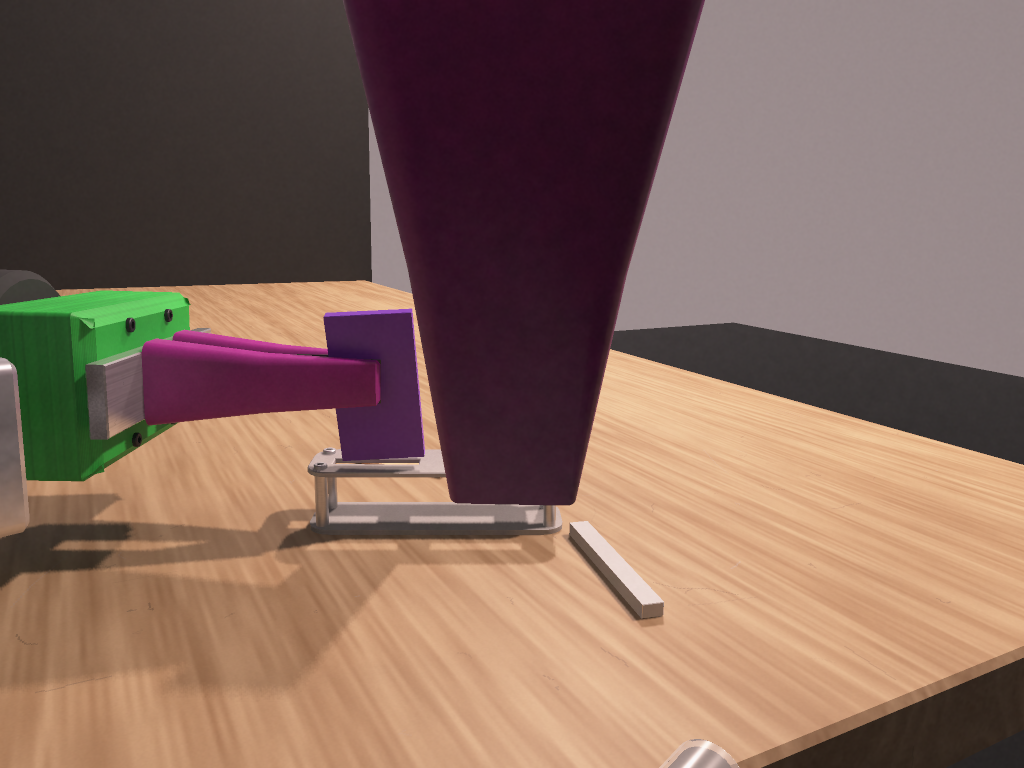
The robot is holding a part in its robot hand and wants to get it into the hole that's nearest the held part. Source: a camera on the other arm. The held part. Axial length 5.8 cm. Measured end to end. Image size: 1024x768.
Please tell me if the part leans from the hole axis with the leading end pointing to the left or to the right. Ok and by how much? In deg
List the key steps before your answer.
Leading end at x=384, y=456
50 mm back along its center line: x=370, y=333
If it were straight, that would be at x=381, y=327
The difference has a component of 11.5 px to the left
At about 2.78 px/mm, that's 11.5 / 2.78 = 4.1 mm
Its top leans asin(4.1 / 50) = 5° that way, so its leading end points to the right
=> right, 5°

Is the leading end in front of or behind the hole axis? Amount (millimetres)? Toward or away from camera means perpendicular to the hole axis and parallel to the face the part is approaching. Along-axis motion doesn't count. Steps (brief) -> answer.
Leading end at x=384, y=456, hole at x=376, y=461
Gap along the axis ≈ 4.3 mm
Pushed straight in, it lands at x=384, y=466
Its miss has a component of 6.1 px toward the viewer
Scale that way ≈ 0.8 px/mm
Offset = 6.1 / 0.8 = 7.6 mm
=> in front, 7.6 mm

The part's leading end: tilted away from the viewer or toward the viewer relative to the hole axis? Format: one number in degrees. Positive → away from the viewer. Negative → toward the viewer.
10

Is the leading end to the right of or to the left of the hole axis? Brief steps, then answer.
Leading end at x=384, y=456, hole at x=376, y=461
Gap along the axis ≈ 4.3 mm
Pushed straight in, it lands at x=384, y=466
Its miss has a component of 7.7 px to the right
Scale that way ≈ 2.6 px/mm
Offset = 7.7 / 2.6 = 3.0 mm
=> right

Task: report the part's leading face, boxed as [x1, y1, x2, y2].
[342, 451, 425, 461]

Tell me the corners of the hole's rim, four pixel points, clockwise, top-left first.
x=335, y=458, x=419, y=458, x=418, y=464, x=332, y=463

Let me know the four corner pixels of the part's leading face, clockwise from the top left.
x=344, y=455, x=425, y=451, x=424, y=457, x=342, y=461

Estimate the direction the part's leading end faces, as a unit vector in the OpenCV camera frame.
[0.04, 0.92, 0.39]
